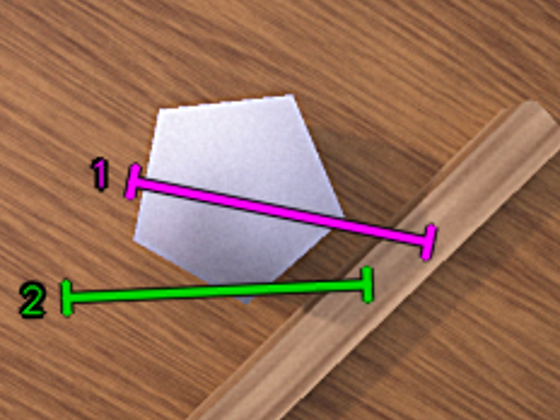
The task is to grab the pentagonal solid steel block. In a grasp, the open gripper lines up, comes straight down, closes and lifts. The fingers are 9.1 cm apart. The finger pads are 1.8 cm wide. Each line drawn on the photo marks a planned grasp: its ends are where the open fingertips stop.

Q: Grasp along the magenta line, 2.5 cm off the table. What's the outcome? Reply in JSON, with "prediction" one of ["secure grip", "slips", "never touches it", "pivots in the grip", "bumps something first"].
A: {"prediction": "secure grip"}
